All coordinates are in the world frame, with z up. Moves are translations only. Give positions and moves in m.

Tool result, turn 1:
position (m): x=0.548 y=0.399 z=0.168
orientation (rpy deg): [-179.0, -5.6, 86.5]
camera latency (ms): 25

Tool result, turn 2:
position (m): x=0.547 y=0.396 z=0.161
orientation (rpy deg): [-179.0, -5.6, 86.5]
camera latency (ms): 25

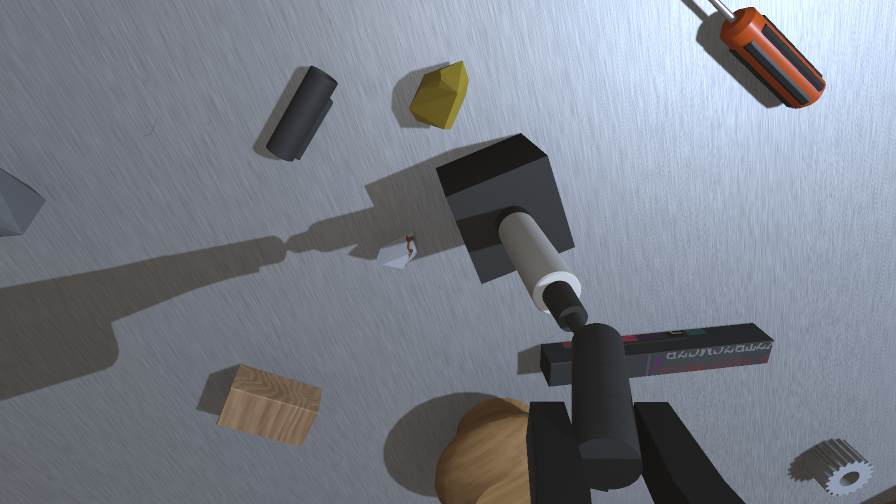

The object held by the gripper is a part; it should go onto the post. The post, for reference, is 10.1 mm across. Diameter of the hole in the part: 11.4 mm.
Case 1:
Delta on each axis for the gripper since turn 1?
x=-0.001 y=-0.003 z=-0.007
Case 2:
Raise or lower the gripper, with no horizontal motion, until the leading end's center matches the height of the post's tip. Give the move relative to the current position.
x=0.000 y=0.000 z=-0.004
